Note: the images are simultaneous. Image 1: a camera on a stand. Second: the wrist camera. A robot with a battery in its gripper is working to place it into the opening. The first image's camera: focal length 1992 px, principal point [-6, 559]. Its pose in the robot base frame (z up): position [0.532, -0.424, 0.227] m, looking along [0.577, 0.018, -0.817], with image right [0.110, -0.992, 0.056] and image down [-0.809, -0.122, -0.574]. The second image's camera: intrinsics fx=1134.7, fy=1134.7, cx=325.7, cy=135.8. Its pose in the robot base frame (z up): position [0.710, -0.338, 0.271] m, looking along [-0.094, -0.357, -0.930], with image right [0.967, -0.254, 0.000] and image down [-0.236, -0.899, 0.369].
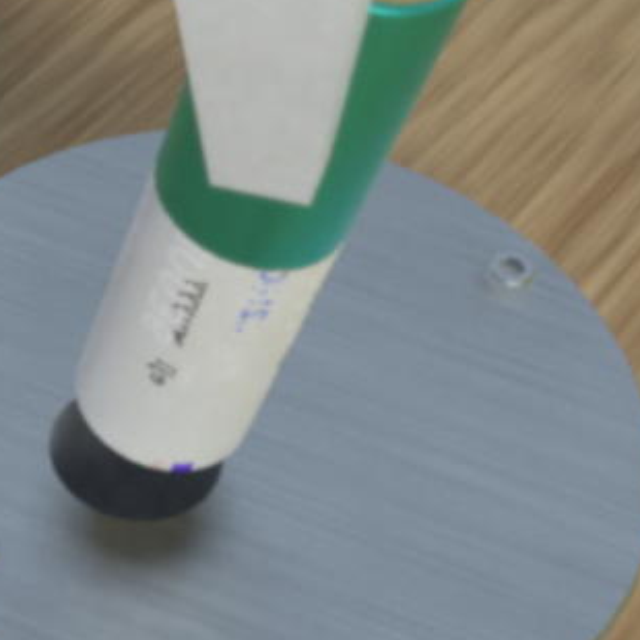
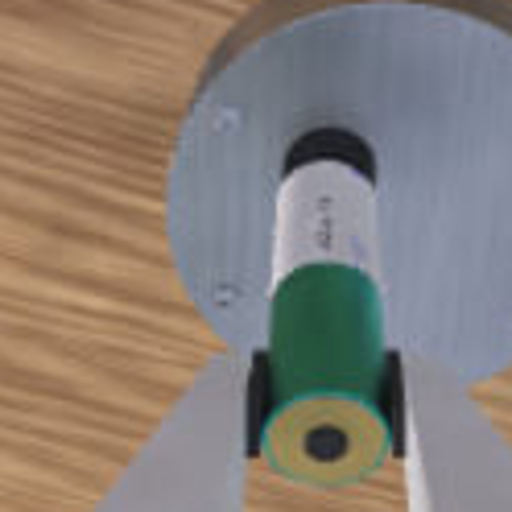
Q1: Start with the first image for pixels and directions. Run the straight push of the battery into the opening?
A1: No. Swing the battery's rear end 8 deg left, pivoting on its tip. Shift the battery 2 mm left and 1 mm away from the camera. Then push it straight in.
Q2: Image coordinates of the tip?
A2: [162, 397]
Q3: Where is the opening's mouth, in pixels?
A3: [136, 450]
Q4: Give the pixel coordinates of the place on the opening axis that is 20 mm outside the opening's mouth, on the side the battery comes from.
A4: [156, 341]
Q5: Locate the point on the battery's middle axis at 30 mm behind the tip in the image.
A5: [237, 227]
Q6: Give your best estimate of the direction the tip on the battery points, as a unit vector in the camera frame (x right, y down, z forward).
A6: [-0.19, 0.52, 0.83]
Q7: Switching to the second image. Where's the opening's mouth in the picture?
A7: [329, 171]
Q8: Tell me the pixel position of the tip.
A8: [326, 202]
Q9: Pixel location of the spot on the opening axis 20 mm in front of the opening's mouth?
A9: [330, 209]
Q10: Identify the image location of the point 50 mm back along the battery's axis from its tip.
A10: [326, 358]
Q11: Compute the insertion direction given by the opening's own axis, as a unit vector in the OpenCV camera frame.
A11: [0.00, -0.37, 0.93]
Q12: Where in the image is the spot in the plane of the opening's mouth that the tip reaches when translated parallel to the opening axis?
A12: [326, 179]
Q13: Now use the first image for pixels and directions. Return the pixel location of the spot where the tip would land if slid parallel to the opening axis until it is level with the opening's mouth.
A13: [149, 460]
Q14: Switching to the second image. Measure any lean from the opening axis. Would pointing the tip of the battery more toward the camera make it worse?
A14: Yes
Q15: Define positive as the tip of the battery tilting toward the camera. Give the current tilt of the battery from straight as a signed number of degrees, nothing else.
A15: 8
